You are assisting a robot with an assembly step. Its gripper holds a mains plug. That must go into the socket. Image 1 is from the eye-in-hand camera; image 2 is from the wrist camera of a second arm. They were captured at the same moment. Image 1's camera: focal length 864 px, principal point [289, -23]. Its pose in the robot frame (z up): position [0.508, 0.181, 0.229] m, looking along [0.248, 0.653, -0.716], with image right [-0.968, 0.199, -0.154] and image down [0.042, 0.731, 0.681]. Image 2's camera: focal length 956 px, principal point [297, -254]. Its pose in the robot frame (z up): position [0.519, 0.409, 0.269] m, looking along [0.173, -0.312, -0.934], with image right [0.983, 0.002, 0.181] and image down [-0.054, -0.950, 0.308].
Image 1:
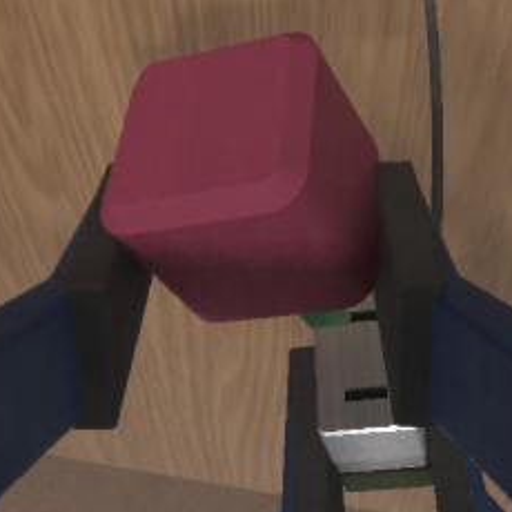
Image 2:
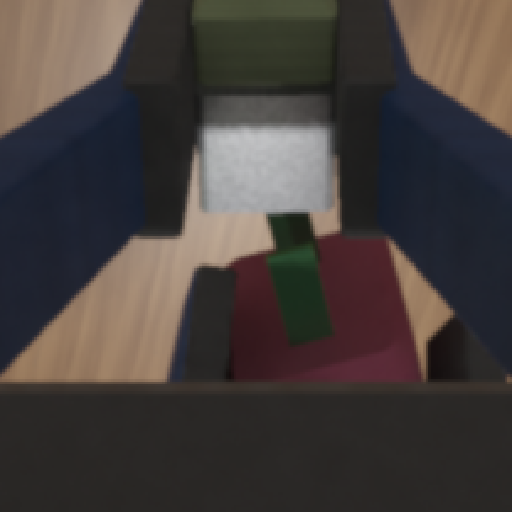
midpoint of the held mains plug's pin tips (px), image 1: [333, 282]
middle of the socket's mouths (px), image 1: [363, 353]
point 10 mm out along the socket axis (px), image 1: [353, 325]
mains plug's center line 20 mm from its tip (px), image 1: [282, 217]
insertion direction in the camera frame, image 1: [0.20, 0.72, 0.66]
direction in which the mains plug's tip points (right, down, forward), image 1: [0.39, 0.68, 0.62]
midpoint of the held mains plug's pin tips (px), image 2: [284, 214]
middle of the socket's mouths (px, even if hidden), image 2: [268, 144]
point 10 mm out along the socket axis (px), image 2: [268, 206]
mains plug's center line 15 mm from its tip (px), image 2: [305, 296]
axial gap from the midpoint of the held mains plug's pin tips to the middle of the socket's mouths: 15.7 mm
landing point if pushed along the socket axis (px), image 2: [283, 121]
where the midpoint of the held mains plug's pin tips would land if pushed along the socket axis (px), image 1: [349, 328]
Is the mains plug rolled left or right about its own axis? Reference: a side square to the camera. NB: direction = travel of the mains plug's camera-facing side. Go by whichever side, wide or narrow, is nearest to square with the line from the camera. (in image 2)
left
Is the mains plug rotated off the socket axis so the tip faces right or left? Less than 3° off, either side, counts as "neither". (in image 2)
left
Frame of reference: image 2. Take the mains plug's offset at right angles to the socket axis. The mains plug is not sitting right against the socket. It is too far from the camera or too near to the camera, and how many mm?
Too far from the camera, by 4.3 mm.
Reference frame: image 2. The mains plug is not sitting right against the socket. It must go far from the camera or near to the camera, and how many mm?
Near to the camera, by 4.3 mm.
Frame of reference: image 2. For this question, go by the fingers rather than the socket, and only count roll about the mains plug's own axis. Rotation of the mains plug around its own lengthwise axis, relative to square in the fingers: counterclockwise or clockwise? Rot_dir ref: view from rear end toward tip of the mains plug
clockwise
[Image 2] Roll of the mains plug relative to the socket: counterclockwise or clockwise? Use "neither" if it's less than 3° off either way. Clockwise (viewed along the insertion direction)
clockwise
